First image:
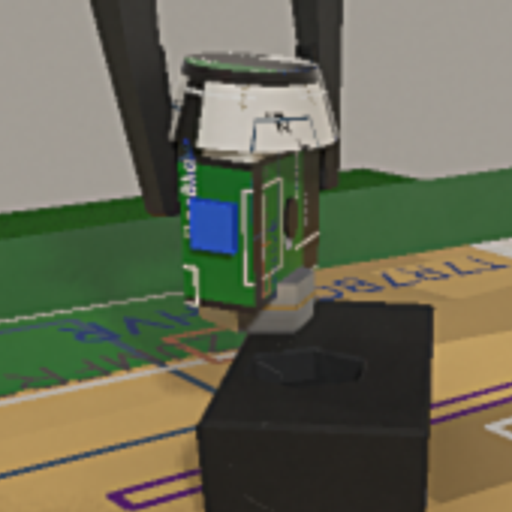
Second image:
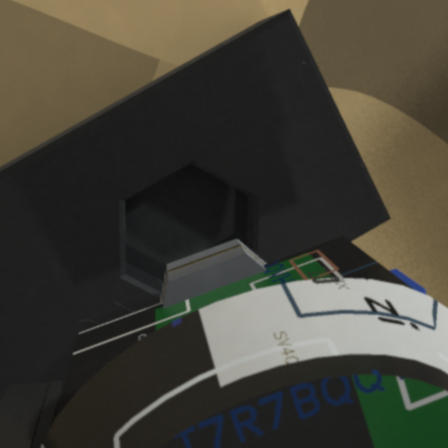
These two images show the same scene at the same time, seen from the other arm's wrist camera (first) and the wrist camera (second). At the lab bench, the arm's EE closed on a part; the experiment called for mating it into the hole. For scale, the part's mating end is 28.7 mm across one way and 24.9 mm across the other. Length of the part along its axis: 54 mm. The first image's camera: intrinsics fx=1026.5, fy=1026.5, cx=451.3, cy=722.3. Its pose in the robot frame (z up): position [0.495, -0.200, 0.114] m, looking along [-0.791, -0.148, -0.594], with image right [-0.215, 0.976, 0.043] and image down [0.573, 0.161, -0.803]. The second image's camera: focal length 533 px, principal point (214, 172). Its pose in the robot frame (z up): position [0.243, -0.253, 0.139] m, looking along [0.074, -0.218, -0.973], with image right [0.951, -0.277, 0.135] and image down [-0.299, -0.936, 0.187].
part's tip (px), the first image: (257, 318)
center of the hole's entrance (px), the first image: (306, 366)
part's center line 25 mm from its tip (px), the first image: (255, 208)
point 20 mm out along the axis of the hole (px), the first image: (303, 283)
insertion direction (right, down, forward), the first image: [-0.04, 0.80, 0.59]
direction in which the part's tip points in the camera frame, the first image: [-0.10, 0.80, 0.60]
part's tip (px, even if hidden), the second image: (221, 305)
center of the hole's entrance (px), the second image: (190, 237)
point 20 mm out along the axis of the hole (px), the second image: (200, 272)
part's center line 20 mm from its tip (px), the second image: (237, 352)
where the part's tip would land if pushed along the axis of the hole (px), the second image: (214, 283)
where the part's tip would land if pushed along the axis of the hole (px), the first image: (260, 363)
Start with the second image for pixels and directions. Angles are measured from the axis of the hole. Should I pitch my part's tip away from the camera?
No.
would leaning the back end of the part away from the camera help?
yes
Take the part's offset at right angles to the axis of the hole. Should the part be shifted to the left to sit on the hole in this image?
Yes
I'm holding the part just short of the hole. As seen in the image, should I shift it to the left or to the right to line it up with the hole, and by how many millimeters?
To the left, 2 mm
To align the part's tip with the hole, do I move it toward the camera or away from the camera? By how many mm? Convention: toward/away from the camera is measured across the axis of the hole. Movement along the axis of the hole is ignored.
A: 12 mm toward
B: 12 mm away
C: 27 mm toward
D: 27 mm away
A
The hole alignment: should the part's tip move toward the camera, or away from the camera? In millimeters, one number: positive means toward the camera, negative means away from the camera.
+12
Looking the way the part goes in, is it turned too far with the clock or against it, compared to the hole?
With it
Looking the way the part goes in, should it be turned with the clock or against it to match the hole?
Against it
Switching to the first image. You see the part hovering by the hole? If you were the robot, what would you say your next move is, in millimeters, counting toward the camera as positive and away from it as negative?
+2 mm
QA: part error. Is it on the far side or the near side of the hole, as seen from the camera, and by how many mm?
Far side, 2 mm
